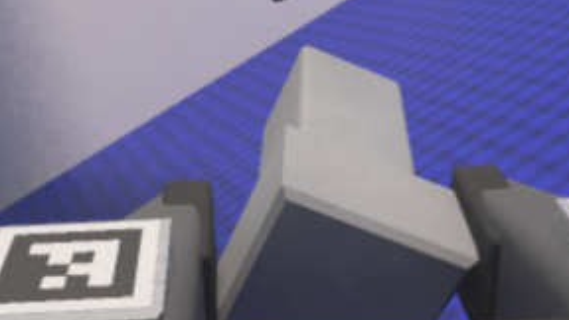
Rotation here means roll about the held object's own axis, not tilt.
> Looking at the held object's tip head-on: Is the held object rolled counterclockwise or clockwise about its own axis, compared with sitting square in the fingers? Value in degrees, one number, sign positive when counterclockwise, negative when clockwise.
24

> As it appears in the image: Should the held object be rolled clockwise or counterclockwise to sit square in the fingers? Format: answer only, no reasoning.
counterclockwise

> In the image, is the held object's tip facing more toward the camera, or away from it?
away

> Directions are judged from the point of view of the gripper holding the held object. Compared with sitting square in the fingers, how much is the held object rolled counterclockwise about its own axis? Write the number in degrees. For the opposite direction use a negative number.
-24

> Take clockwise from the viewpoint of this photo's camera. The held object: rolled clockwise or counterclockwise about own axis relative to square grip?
clockwise
